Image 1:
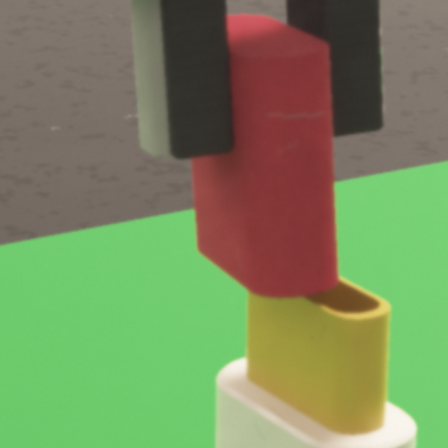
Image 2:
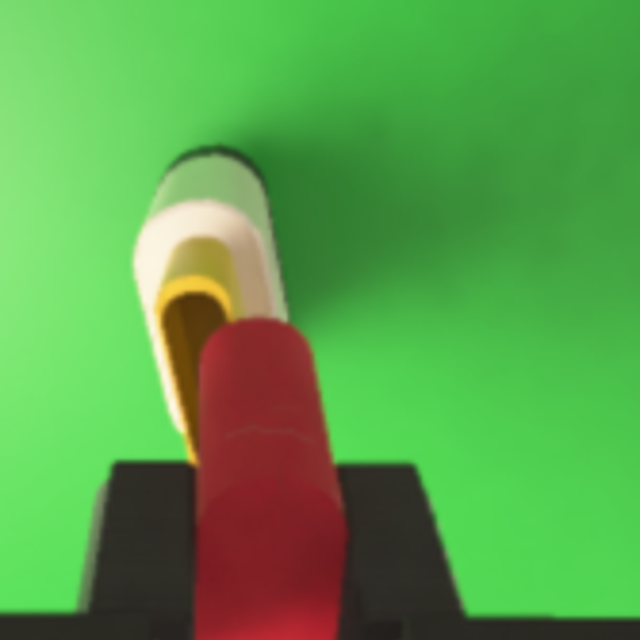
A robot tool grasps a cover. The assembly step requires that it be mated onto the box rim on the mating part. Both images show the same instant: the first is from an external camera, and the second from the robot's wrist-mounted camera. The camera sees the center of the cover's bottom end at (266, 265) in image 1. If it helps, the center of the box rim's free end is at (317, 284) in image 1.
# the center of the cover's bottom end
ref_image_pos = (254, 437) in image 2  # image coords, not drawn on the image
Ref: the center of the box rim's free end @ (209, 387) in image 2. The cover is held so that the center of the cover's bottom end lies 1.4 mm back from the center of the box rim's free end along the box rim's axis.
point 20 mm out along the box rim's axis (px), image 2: (200, 472)
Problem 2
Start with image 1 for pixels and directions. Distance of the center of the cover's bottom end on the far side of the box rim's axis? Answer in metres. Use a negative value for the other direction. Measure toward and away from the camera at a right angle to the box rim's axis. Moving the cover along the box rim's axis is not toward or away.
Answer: 0.0030
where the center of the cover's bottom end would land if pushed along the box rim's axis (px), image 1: (266, 275)
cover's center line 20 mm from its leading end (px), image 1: (258, 119)
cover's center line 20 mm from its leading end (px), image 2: (261, 543)
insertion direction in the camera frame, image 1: [-0.03, 0.95, 0.32]
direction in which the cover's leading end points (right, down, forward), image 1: [0.04, 0.96, 0.27]
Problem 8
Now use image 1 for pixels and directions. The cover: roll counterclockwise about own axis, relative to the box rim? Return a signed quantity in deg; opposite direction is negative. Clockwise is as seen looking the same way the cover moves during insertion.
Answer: -13
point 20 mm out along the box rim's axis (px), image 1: (321, 139)
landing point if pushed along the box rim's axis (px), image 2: (254, 432)
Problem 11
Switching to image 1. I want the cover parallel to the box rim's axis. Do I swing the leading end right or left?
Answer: left
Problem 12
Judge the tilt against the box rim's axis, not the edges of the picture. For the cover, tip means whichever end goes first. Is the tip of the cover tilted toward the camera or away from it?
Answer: toward
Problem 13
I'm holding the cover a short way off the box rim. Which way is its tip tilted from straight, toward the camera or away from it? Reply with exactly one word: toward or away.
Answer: toward
